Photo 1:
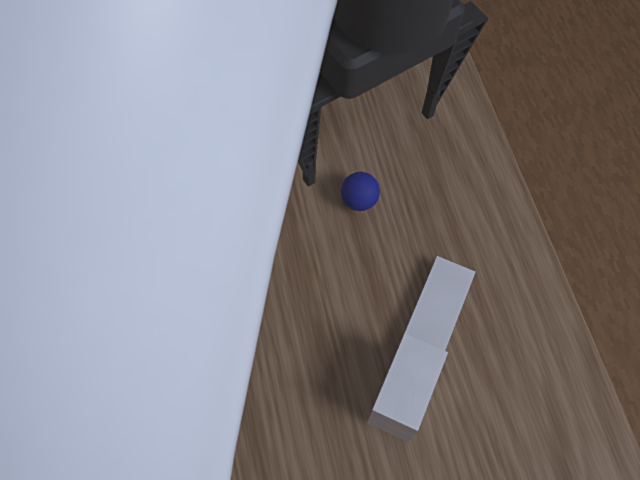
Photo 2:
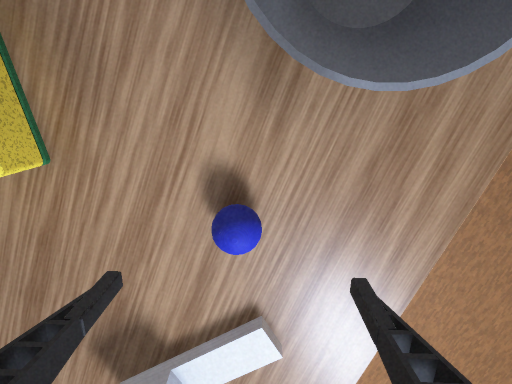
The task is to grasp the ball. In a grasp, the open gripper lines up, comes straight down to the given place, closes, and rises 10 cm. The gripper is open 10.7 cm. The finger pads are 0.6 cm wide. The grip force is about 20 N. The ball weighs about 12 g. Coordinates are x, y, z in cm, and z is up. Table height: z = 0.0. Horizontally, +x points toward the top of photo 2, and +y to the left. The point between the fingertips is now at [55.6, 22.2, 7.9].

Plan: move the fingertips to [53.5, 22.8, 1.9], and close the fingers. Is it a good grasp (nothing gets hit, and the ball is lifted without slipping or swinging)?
No.

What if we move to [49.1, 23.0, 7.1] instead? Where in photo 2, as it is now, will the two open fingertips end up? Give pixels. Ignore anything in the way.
[129, 369] and [320, 375]

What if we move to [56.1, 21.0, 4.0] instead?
[172, 232] and [352, 237]

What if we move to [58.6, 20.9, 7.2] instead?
[148, 213] and [380, 219]

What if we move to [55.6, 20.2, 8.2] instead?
[162, 282] and [395, 288]

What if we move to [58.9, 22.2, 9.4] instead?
[94, 226] and [369, 234]
